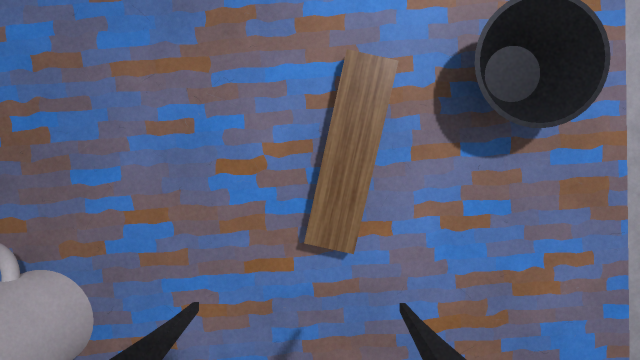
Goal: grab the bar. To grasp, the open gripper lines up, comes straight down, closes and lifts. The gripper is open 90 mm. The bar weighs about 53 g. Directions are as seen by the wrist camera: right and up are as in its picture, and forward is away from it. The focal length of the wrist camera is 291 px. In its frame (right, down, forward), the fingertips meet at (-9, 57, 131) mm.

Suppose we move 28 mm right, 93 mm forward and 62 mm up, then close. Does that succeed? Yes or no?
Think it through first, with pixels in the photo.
Open fingertips: (286, 173) and (403, 173)
Their height above the table: 11 mm
Way in: clear.
The fingers overlap it by 4 mm from their tips.
Width at the pads: 40 mm
Once gripped, the pads press on it about 10° from head-on.
Weight: about 53 g
Center of mass: (349, 154), 15 mm horizontally from the middle of where it's gripped
The pads can hold that.
Answer: Yes

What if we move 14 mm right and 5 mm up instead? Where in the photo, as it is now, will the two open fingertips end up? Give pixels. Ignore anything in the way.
(229, 294) and (430, 294)

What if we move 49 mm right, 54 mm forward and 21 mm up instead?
(312, 236) and (454, 236)
